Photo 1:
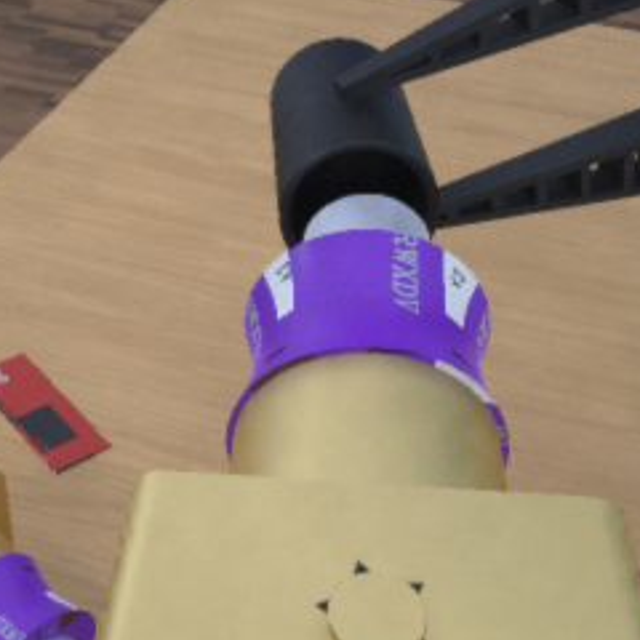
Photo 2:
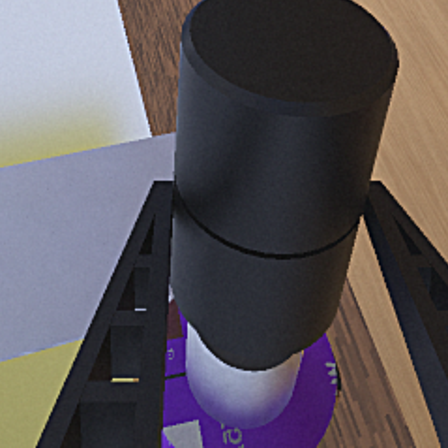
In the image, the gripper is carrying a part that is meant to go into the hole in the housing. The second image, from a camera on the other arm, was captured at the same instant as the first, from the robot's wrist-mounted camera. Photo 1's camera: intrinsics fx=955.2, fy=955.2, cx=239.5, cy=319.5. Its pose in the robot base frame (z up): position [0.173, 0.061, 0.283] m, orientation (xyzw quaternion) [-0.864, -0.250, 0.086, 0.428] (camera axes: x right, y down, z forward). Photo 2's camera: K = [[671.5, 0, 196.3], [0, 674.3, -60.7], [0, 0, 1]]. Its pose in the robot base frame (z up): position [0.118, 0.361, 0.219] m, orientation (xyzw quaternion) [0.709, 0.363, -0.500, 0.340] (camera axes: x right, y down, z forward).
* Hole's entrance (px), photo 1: (359, 216)
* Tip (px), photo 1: (365, 245)
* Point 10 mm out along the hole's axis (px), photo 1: (365, 242)
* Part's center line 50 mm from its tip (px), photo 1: (364, 431)
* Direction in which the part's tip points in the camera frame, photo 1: [0.10, -0.64, 0.76]
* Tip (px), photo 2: (249, 307)
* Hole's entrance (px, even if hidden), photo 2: (254, 272)
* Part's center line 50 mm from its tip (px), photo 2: (234, 408)
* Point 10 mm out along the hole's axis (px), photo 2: (249, 304)
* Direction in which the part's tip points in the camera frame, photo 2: [0.03, -0.81, -0.58]
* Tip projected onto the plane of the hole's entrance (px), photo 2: (254, 272)
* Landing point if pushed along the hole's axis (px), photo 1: (359, 216)

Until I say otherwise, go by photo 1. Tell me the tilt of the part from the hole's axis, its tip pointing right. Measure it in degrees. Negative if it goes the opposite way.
7

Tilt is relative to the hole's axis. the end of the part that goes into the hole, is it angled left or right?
right

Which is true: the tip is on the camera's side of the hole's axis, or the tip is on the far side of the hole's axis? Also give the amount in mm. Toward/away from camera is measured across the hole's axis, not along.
0.0 mm

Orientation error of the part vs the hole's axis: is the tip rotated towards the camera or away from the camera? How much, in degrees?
Towards, 1 degree

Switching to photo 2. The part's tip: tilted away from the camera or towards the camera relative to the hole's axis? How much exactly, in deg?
Towards, 7 degrees

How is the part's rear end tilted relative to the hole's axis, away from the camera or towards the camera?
Away
